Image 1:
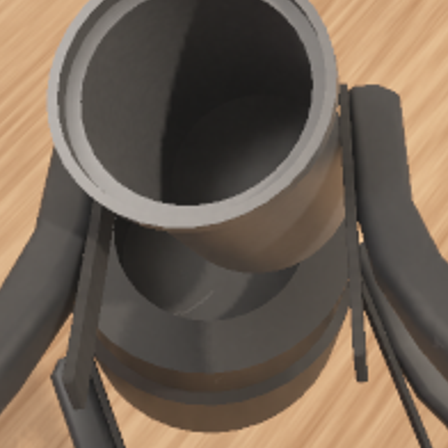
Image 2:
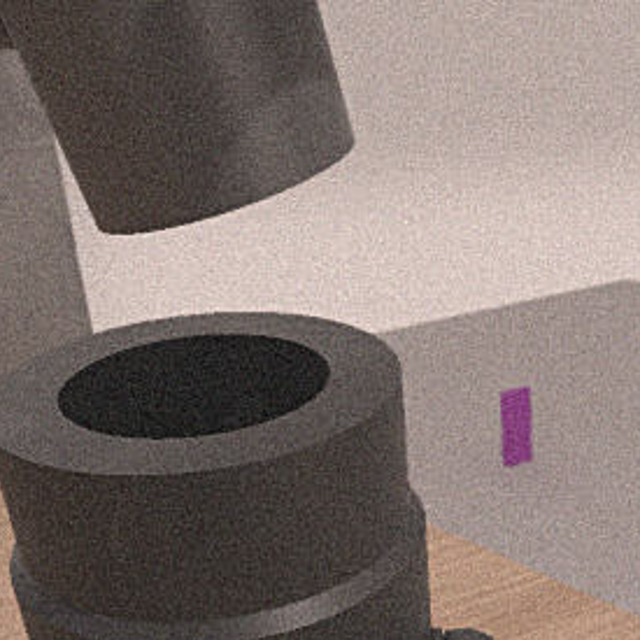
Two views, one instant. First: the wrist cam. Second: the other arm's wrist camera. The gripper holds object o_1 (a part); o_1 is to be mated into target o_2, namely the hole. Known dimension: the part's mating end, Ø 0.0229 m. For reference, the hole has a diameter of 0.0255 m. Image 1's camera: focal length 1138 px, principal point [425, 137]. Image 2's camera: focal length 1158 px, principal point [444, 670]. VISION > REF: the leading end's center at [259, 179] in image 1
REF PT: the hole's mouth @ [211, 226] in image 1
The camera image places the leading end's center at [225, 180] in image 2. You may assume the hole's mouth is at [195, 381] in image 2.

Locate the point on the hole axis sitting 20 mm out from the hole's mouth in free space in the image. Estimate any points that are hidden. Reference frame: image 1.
[208, 175]

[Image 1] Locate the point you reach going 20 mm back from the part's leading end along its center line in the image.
[222, 128]

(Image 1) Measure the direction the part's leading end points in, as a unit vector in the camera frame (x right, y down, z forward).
[0.05, 0.30, 0.95]

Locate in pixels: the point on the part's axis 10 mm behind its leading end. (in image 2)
[179, 52]

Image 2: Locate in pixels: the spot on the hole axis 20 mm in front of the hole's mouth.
[156, 155]

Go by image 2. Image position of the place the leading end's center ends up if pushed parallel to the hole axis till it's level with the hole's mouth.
[254, 384]

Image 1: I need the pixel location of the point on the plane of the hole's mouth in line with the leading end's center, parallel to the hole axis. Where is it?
[256, 224]

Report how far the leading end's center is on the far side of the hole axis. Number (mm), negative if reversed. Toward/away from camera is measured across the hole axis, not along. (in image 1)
0

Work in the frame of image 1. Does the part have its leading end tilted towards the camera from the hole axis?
No

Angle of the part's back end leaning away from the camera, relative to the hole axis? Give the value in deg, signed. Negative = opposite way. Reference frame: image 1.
-4

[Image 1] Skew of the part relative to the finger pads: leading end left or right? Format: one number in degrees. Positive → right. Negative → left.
4

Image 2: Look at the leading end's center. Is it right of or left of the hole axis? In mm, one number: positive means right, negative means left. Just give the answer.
5

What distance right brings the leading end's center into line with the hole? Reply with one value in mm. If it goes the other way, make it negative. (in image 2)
-5
